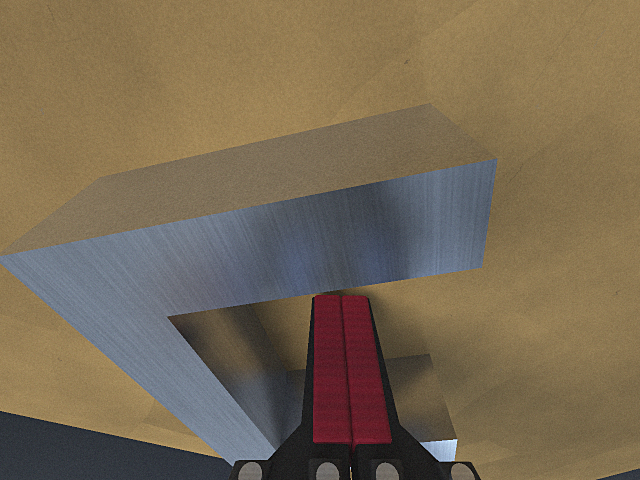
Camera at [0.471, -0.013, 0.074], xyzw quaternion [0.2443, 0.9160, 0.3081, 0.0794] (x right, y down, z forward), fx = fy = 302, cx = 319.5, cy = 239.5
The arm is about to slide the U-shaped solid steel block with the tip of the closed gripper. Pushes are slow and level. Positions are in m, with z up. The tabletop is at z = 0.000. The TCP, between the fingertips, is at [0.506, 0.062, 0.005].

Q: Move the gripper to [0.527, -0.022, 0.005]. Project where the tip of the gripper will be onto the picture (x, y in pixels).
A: [76, 125]

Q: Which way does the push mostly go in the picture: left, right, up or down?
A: left

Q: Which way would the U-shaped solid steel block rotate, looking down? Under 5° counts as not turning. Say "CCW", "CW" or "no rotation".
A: CCW
